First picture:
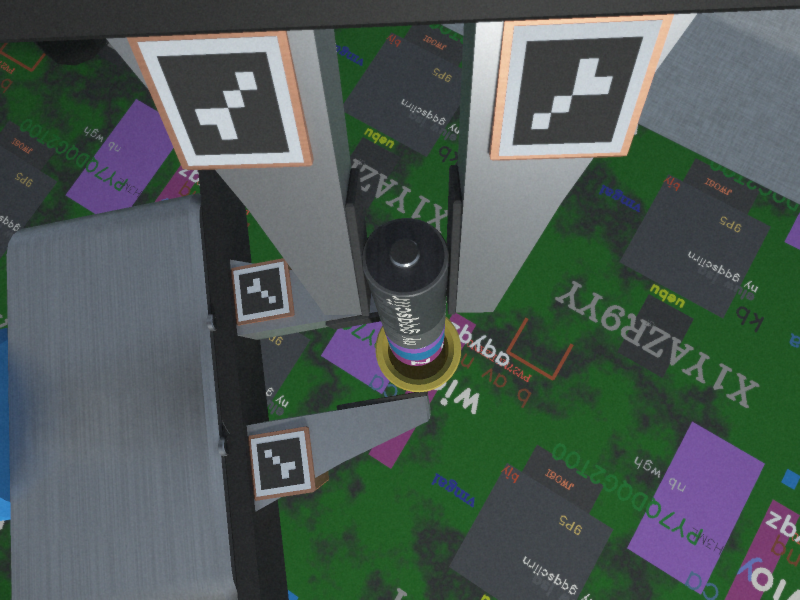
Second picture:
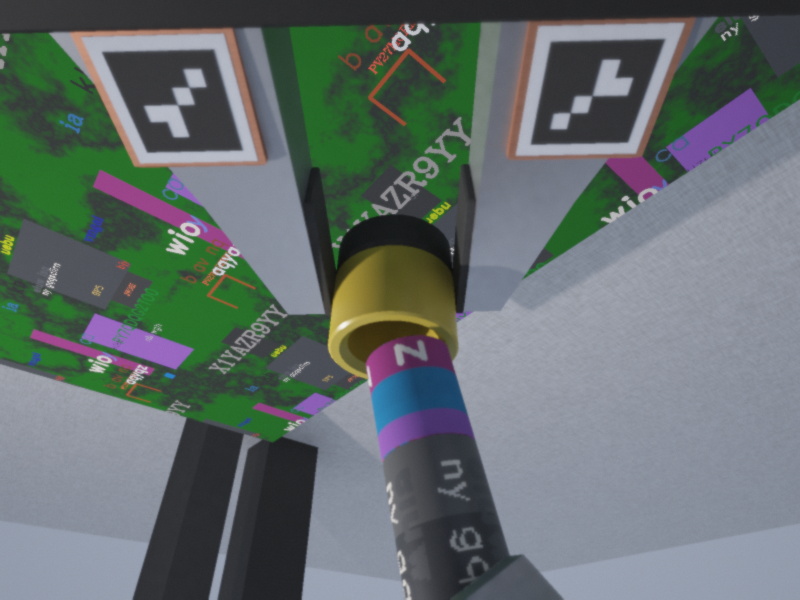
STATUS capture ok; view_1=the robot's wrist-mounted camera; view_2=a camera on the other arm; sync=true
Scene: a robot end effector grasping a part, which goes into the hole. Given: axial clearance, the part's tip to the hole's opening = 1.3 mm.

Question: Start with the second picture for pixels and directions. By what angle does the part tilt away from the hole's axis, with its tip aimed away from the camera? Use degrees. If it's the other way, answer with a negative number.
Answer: 1
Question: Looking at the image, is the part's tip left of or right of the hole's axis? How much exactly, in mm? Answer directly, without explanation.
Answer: 2 mm right
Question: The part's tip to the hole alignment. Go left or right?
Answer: Left
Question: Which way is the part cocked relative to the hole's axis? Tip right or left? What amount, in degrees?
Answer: 11 deg left
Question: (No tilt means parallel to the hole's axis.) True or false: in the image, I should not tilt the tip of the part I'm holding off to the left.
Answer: True
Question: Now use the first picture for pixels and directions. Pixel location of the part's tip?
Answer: (416, 339)
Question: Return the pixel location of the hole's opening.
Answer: (418, 348)
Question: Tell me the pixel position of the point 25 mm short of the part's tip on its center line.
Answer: (411, 306)
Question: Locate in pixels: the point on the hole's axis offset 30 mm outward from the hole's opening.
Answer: (419, 338)
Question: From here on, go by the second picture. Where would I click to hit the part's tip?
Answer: (407, 358)
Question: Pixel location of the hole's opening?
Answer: (393, 351)
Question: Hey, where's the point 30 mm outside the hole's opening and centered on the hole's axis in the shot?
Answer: (390, 542)
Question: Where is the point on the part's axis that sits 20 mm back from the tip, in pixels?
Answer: (434, 474)
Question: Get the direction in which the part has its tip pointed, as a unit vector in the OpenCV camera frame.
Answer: [-0.18, -0.77, 0.62]
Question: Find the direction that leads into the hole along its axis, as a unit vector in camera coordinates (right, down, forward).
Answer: [0.01, -0.79, 0.62]
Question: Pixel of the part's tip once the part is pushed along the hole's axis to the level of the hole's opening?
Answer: (407, 351)
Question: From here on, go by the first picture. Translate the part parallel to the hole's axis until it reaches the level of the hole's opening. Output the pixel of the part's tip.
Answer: (416, 339)
